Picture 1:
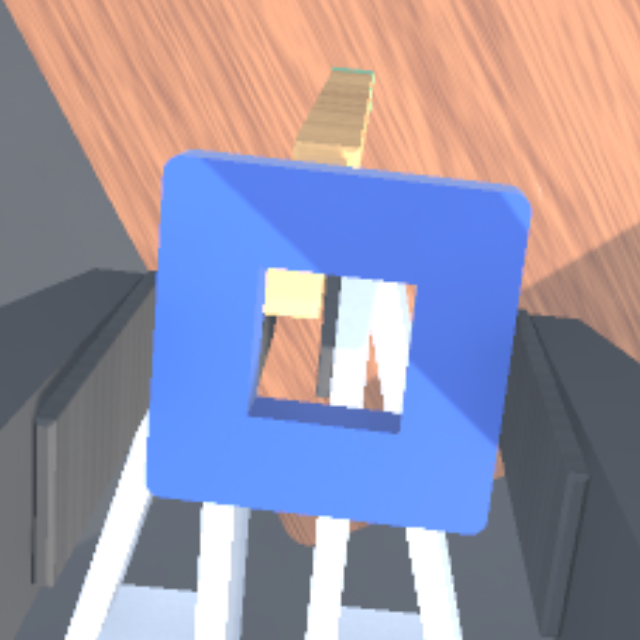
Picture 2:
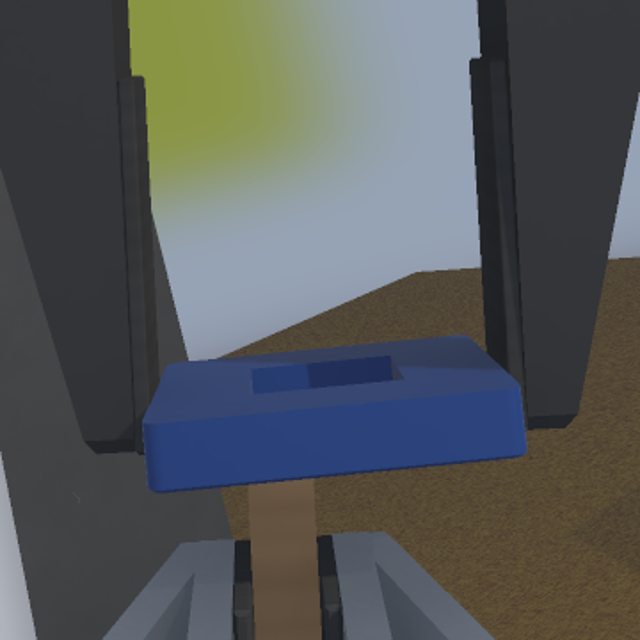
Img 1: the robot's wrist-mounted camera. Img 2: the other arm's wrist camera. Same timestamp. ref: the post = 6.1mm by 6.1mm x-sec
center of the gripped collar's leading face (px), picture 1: (335, 334)
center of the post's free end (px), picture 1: (289, 286)
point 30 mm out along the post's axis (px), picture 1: (247, 419)
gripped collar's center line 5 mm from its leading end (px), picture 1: (330, 350)
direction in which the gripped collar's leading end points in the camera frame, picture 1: [0.05, -0.23, 0.97]
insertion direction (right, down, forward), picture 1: [0.02, -0.30, 0.95]
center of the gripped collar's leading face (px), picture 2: (329, 435)
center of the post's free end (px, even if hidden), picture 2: (278, 446)
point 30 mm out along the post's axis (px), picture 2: (261, 130)
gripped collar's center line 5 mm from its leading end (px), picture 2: (324, 380)
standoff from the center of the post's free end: 1.8 mm
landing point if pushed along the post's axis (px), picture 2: (330, 455)
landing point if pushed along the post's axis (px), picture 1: (336, 328)

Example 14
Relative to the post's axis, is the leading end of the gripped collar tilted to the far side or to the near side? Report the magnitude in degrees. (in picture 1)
far side, 4 degrees

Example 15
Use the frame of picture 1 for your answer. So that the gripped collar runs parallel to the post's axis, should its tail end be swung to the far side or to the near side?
far side

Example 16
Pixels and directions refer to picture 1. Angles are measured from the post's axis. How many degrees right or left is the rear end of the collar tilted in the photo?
3° left.

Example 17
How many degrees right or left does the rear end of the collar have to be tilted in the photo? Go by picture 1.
3° right.

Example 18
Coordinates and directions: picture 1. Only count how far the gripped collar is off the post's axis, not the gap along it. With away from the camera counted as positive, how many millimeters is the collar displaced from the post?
3.0 mm

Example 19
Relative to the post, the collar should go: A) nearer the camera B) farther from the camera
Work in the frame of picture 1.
A

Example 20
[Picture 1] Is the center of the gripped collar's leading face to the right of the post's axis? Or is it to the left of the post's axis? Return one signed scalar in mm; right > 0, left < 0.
5.2

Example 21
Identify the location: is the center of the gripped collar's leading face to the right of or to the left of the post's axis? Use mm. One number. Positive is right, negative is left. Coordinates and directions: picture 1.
5.2

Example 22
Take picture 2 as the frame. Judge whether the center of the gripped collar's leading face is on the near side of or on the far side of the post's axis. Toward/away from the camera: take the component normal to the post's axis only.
near side

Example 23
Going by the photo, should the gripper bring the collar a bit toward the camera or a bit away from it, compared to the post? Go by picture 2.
A bit away from the camera, 3.5 mm.

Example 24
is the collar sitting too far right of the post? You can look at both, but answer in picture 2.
yes

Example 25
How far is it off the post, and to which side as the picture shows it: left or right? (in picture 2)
4.8 mm to the right
